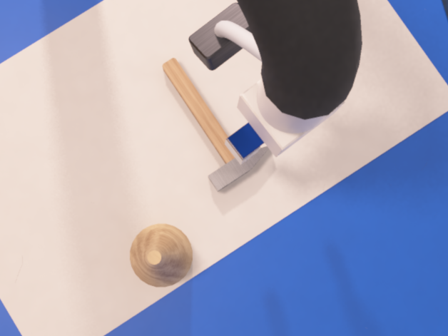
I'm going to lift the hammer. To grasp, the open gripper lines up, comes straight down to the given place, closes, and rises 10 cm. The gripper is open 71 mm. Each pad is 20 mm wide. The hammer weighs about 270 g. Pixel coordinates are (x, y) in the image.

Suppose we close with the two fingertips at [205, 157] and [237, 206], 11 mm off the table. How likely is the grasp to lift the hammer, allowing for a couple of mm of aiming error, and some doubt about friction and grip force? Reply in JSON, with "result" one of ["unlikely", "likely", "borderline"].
{"result": "likely"}
